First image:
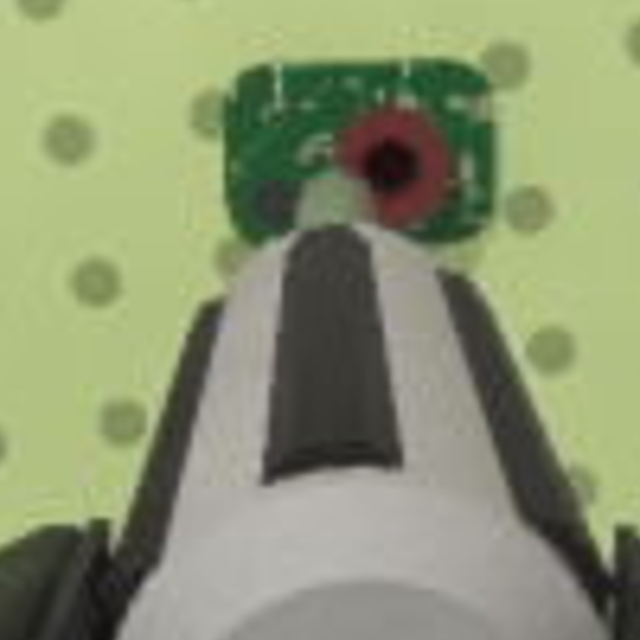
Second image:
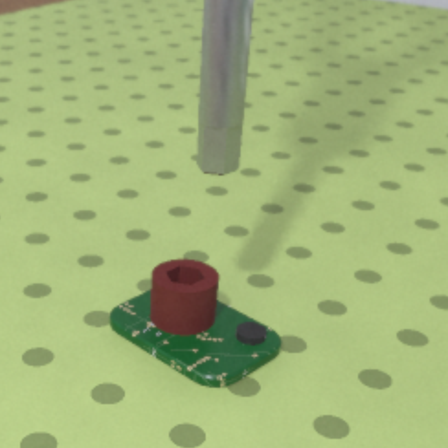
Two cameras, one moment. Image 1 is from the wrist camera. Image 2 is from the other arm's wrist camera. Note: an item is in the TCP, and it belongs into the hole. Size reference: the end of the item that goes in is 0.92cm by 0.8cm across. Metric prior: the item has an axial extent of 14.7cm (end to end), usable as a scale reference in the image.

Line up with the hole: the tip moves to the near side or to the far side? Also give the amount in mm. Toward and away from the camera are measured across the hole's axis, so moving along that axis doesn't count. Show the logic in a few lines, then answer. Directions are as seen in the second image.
Tip at (217, 168), hole at (185, 275)
Gap along the axis ≈ 28.8 mm
Pushed straight in, it lands at (206, 286)
Its miss has a component of 10.3 px to the near side
Scale that way ≈ 2.08 px/mm
Offset = 10.3 / 2.08 = 5.0 mm
=> Far side, 5.0 mm

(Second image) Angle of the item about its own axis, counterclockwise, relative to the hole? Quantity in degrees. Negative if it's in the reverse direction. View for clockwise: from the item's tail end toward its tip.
-2

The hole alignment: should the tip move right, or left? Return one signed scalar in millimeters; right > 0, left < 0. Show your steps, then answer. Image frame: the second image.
Tip at (217, 168), hole at (185, 275)
Gap along the axis ≈ 28.8 mm
Pushed straight in, it lands at (206, 286)
Its miss has a component of 22.2 px right
Scale that way ≈ 4.18 px/mm
Offset = 22.2 / 4.18 = 5.3 mm
=> -5.3
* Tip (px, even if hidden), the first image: (335, 201)
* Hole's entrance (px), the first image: (390, 169)
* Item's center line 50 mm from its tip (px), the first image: (339, 283)
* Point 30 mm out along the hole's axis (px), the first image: (393, 203)
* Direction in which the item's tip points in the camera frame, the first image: [-0.04, -0.12, 0.99]
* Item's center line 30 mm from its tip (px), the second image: (228, 11)
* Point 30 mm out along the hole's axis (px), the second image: (193, 153)
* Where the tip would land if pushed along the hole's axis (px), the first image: (339, 169)

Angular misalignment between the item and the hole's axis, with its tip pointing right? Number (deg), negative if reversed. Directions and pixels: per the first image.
-2

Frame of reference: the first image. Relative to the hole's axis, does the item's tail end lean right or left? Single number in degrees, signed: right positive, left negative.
+2
